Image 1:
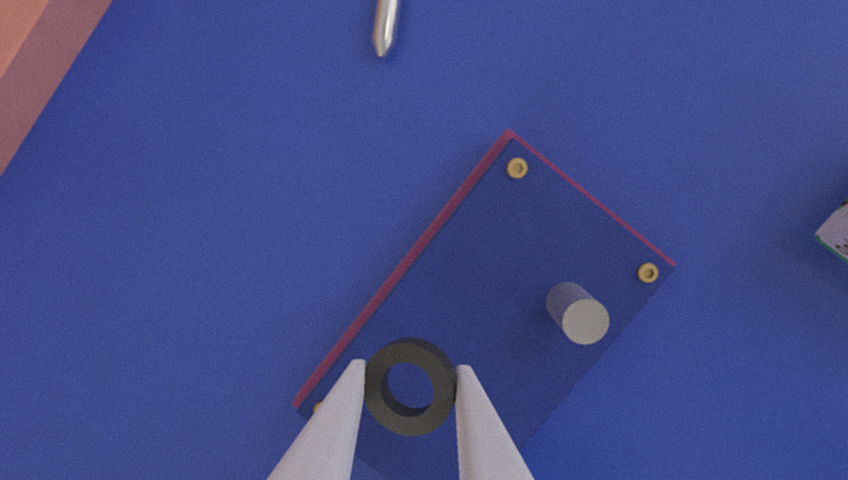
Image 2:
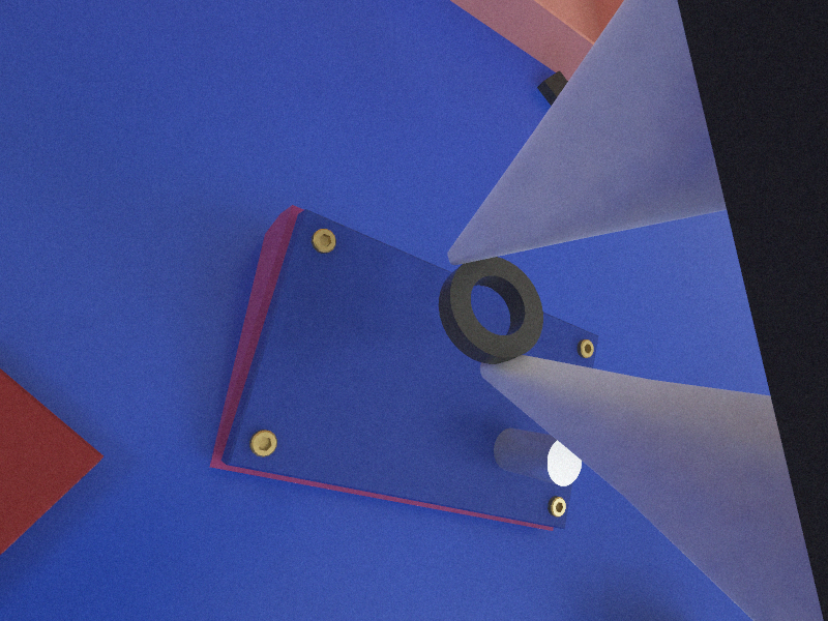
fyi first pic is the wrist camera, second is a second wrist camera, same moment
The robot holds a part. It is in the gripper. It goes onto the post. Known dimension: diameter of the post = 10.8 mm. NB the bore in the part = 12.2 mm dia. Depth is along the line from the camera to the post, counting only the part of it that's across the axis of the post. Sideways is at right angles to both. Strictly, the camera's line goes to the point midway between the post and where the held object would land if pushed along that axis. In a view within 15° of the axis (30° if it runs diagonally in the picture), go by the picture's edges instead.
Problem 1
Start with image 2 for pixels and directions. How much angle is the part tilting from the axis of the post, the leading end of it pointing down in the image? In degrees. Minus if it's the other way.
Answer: 15

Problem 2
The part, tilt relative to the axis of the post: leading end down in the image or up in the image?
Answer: Down

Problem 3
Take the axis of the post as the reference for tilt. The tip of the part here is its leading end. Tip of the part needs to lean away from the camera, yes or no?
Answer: No

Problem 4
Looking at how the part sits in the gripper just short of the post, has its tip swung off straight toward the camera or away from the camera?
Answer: Its tip has swung 6° away from the camera.

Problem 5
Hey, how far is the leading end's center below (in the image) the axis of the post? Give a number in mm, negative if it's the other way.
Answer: -29.5

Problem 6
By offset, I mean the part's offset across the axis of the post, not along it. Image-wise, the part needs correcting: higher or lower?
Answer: Lower

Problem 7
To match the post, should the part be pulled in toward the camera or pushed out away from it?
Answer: Pushed out

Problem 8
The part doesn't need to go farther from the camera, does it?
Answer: Yes, it does.
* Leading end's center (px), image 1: (413, 382)
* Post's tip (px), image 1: (585, 321)
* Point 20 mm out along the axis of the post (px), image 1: (612, 349)
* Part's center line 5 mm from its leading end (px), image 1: (406, 389)
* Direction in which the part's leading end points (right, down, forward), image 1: [0.27, -0.12, 0.95]
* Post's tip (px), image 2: (564, 461)
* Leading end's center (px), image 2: (484, 313)
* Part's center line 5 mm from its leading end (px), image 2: (498, 305)
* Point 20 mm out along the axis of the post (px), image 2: (640, 478)
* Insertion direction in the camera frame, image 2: [-0.50, 0.07, 0.86]
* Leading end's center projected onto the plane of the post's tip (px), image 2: (468, 315)
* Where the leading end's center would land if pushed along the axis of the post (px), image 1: (413, 373)

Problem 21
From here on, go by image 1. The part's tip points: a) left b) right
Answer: b

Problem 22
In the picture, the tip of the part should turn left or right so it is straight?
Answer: left
